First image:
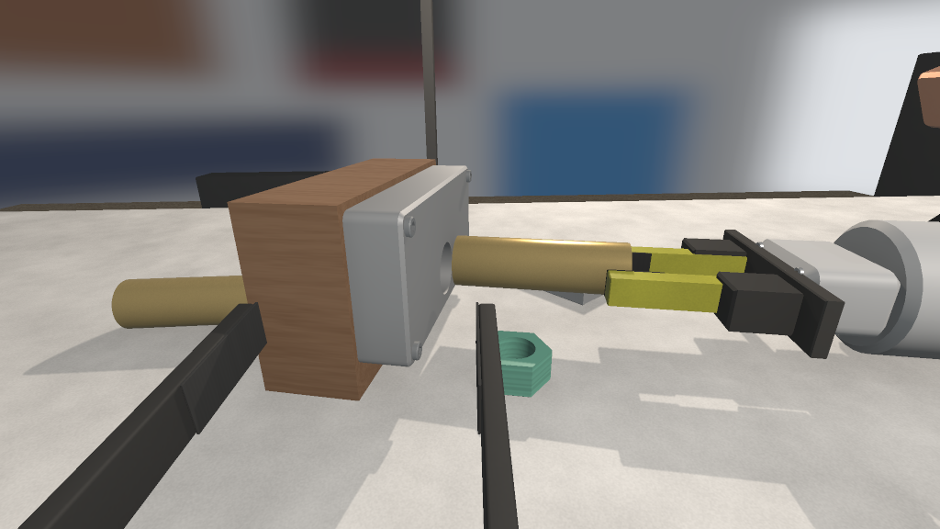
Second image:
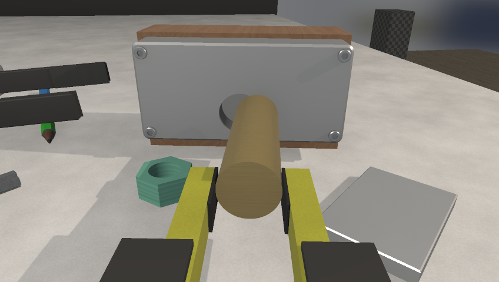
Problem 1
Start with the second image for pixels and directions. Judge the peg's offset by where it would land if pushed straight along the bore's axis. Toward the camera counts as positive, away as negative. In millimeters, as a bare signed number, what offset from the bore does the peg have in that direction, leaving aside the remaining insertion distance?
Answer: 1

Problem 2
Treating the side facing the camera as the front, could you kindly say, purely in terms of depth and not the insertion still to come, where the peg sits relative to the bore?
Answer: In front of it

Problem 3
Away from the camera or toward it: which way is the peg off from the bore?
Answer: toward

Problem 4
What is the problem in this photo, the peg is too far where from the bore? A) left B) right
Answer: B

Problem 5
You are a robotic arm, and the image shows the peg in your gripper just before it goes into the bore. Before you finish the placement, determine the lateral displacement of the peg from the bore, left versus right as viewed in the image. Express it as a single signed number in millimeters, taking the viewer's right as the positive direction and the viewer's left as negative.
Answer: +10 mm

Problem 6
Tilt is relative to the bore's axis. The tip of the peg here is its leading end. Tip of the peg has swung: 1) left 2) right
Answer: 2
